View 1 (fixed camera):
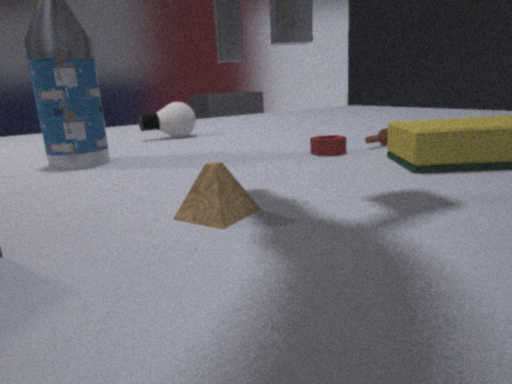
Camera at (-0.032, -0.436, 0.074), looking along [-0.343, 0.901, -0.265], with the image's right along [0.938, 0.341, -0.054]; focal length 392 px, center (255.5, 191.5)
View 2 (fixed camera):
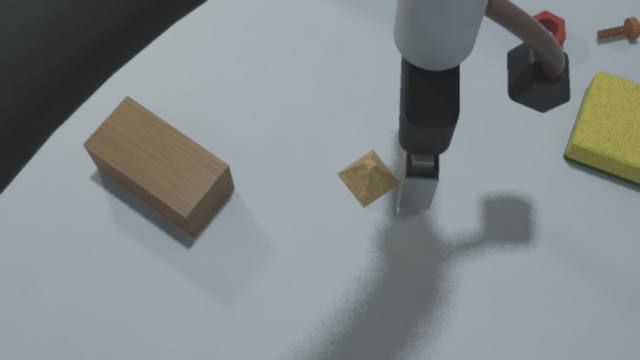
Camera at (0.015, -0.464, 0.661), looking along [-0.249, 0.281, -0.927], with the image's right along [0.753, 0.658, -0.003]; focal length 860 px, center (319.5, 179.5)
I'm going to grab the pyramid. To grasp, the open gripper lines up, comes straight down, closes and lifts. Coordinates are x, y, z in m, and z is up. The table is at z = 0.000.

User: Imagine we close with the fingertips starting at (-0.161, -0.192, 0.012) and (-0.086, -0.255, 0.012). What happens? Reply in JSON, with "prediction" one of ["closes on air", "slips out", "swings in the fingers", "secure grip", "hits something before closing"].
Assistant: {"prediction": "slips out"}
